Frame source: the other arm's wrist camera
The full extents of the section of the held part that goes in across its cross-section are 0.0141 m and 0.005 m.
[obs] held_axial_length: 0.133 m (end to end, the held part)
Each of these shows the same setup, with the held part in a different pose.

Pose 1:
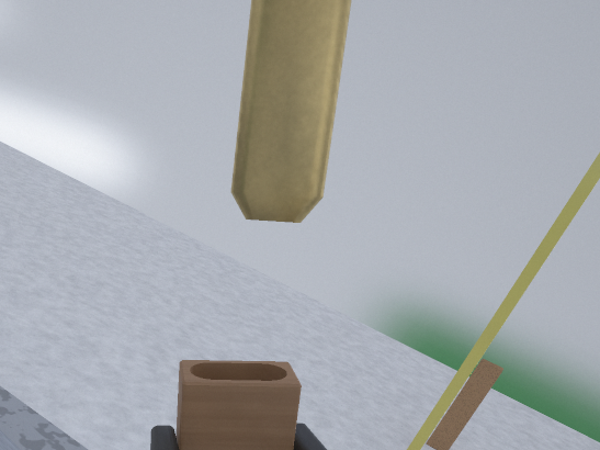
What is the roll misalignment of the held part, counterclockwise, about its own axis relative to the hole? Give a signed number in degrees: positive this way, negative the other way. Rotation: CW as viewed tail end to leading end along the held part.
-12.0

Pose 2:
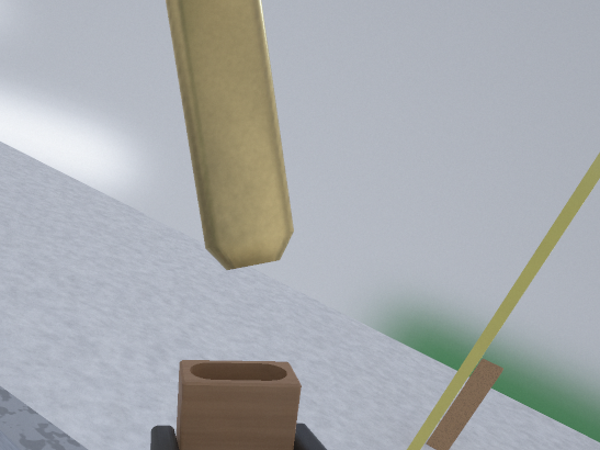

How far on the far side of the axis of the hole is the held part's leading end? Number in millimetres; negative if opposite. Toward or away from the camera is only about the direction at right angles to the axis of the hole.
-1

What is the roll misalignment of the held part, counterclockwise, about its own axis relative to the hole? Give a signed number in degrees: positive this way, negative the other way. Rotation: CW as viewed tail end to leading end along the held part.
-1.0

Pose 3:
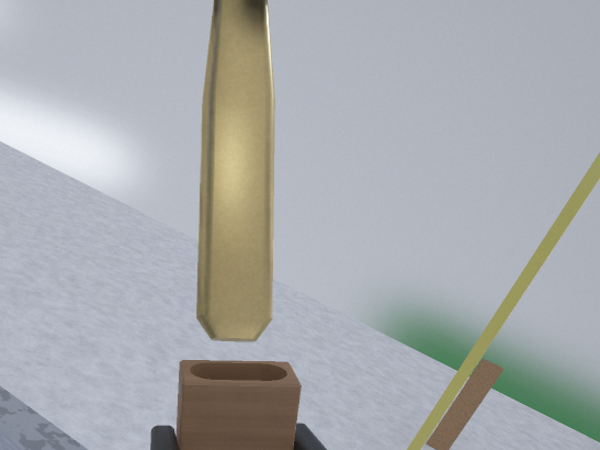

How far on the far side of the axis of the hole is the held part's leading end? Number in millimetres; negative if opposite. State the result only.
9

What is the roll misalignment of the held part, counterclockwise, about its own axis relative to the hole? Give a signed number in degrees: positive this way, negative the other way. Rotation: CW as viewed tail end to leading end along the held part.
1.0

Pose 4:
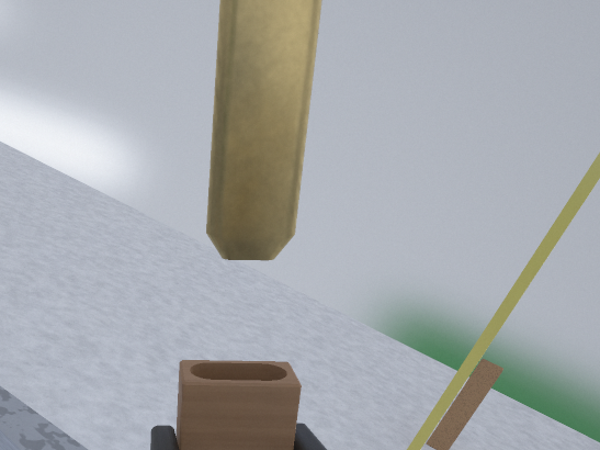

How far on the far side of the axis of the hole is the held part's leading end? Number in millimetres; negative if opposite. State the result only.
0

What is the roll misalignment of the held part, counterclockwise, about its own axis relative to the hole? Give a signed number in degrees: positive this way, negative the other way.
0.0

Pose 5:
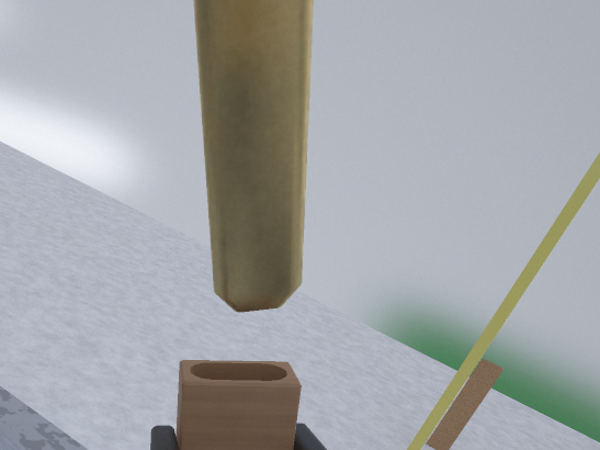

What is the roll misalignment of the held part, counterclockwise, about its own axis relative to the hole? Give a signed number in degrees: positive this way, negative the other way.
-0.8

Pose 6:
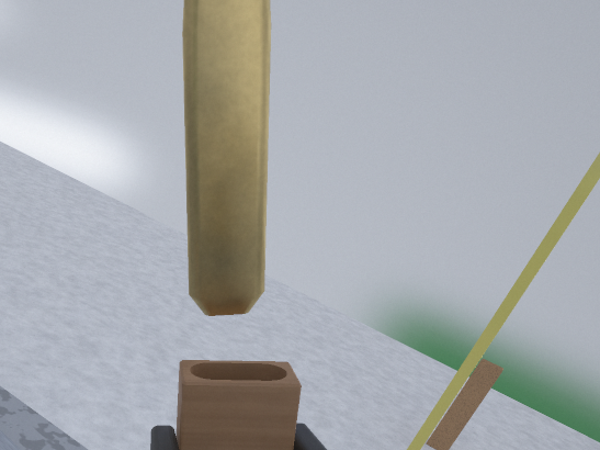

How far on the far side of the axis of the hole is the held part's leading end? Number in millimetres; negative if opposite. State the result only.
14

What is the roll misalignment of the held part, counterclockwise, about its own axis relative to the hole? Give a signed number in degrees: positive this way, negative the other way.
0.5
